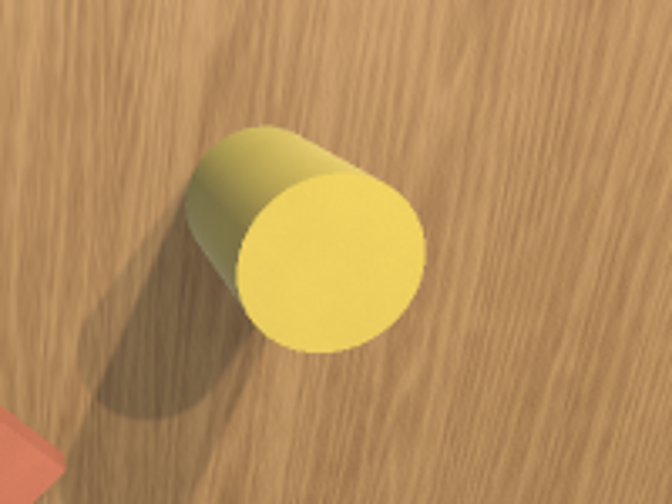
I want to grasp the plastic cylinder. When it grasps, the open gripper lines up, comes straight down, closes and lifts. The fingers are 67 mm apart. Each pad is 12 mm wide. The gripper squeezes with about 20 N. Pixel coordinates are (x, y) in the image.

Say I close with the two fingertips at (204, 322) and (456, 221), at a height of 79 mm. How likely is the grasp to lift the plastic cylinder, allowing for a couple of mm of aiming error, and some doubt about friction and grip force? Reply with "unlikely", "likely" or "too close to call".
too close to call
